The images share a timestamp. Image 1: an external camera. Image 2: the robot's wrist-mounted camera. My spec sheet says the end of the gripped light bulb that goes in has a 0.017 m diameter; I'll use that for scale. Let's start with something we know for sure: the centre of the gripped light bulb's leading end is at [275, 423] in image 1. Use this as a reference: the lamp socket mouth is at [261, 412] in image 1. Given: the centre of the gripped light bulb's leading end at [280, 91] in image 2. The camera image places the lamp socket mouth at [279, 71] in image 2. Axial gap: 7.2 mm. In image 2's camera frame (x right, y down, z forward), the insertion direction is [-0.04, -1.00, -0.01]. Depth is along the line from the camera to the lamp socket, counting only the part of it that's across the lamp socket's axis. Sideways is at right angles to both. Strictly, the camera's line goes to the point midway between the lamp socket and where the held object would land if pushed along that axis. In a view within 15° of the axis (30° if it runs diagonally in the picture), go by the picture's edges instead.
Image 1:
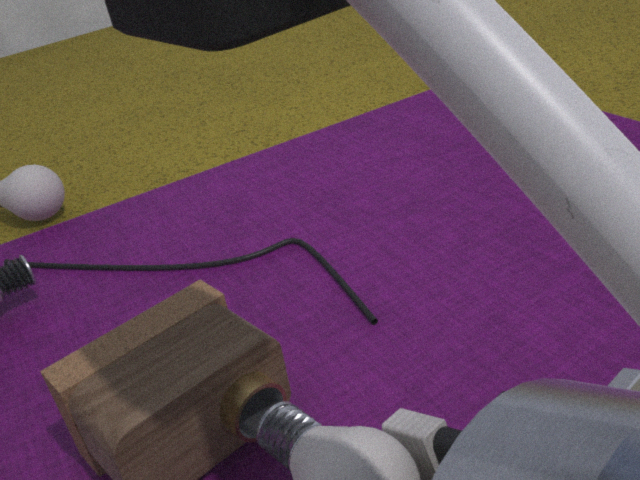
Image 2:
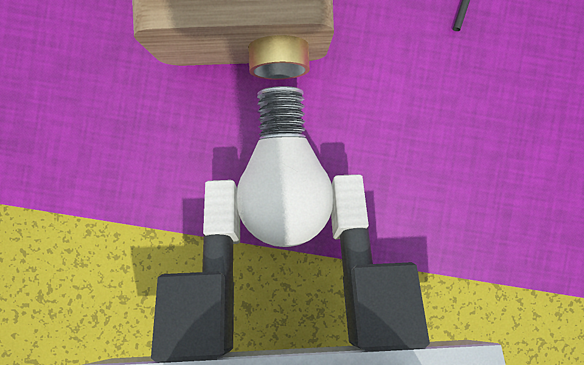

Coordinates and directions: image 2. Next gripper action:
It's lined up and straight, so push it straight in.
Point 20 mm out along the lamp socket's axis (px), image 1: [301, 444]
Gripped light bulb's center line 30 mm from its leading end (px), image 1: [341, 474]
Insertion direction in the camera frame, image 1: [-0.67, -0.31, 0.67]
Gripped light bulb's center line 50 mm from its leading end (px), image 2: [286, 232]
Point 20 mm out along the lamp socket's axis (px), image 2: [282, 127]
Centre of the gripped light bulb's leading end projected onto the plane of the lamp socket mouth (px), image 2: [279, 71]
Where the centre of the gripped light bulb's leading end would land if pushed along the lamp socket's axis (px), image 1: [261, 413]

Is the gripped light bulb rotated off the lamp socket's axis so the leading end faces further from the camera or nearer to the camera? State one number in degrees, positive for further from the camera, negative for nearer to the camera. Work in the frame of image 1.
0.0

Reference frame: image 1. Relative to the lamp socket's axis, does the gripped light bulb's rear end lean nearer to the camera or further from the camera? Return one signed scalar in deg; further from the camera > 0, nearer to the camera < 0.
0.0
